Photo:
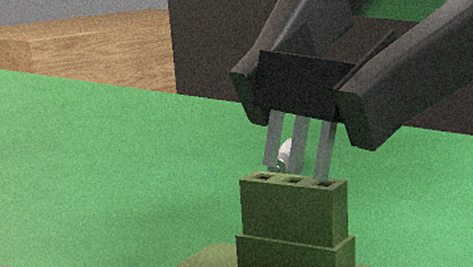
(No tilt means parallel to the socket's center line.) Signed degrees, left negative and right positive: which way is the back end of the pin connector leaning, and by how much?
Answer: +11°
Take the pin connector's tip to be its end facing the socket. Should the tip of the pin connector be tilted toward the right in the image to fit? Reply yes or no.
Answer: yes
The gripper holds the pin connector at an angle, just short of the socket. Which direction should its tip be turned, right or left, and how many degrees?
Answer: Right, 11 degrees
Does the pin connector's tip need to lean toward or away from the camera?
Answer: It needs to lean away from the camera.
